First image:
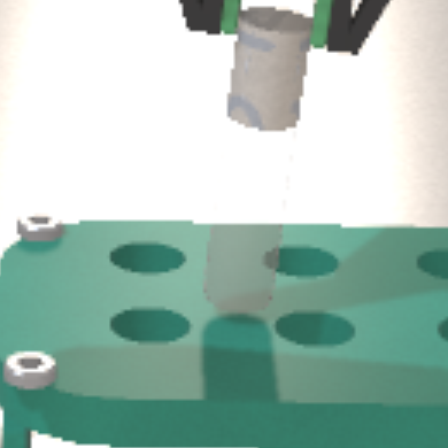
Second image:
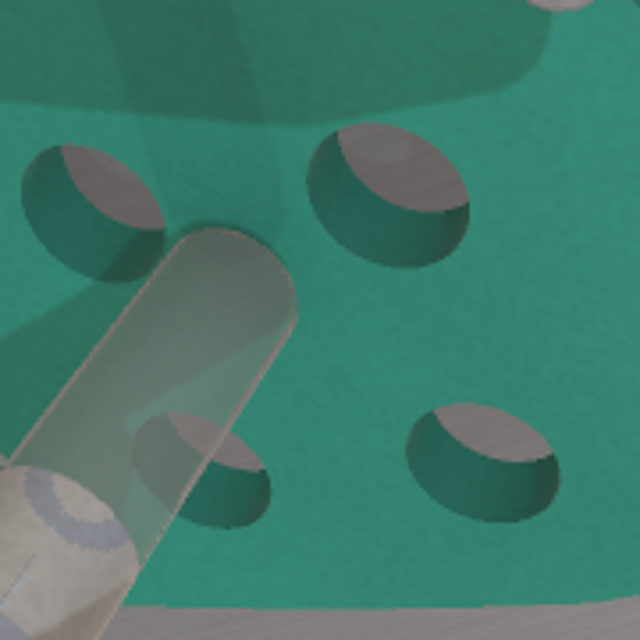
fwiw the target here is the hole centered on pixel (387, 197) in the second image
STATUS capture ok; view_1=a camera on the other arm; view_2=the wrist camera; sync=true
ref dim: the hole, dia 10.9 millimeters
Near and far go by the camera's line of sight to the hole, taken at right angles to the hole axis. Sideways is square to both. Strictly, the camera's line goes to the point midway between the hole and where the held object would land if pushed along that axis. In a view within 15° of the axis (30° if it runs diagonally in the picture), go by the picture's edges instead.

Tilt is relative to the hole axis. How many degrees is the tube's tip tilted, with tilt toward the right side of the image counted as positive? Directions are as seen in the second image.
4°
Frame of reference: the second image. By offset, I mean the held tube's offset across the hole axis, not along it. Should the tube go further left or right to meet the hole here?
right
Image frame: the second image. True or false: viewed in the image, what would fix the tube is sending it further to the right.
True
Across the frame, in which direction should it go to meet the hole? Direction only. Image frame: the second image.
right
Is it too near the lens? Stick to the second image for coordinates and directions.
No
